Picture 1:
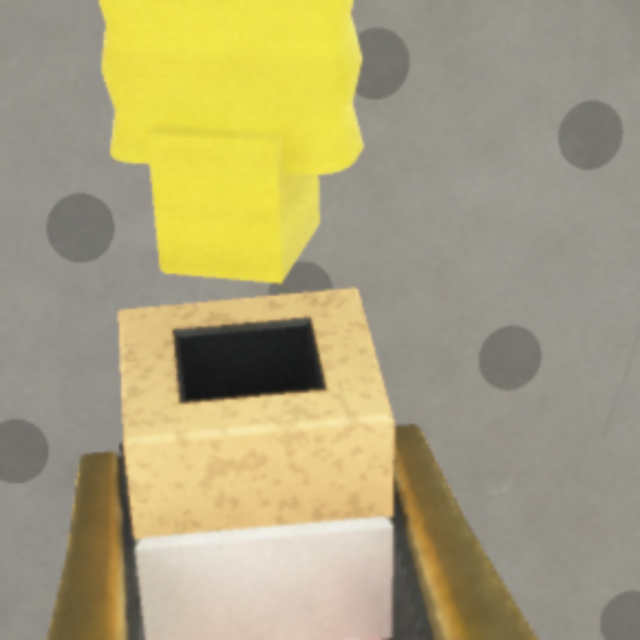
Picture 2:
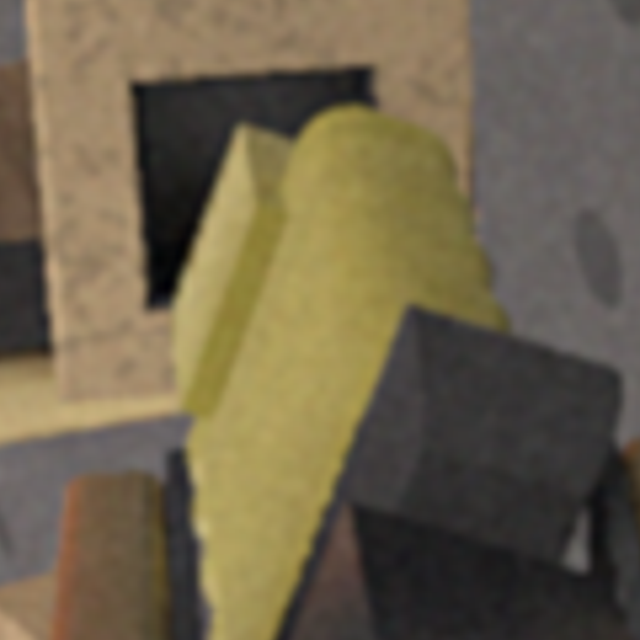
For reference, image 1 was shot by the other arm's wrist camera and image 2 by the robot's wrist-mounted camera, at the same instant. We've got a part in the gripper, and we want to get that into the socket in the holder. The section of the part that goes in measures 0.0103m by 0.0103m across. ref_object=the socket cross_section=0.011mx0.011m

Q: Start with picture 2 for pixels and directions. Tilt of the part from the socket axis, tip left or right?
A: left
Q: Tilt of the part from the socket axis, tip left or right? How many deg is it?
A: 2 degrees left
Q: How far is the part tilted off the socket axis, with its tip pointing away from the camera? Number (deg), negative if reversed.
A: 0
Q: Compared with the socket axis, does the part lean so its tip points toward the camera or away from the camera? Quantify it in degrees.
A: 0 degrees
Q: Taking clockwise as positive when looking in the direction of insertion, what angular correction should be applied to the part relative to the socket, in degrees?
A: -23°
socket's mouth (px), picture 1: (247, 358)
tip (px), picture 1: (241, 250)
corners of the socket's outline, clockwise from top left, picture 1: (178, 331), (305, 320), (320, 387), (185, 400)
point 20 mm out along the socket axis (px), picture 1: (235, 133)
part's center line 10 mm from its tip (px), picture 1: (233, 133)
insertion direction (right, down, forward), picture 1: [0.09, 0.77, 0.63]
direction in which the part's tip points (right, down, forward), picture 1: [0.10, 0.79, 0.60]
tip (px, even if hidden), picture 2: (306, 252)
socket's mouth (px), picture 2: (258, 190)
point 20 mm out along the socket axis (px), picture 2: (274, 338)
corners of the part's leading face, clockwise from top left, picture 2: (243, 127), (438, 189), (367, 374), (175, 315)
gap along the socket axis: 9.0 mm
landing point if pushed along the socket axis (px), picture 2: (297, 189)
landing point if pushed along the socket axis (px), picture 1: (246, 347)
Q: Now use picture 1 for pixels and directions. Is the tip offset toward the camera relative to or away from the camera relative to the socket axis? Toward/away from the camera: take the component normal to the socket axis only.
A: away
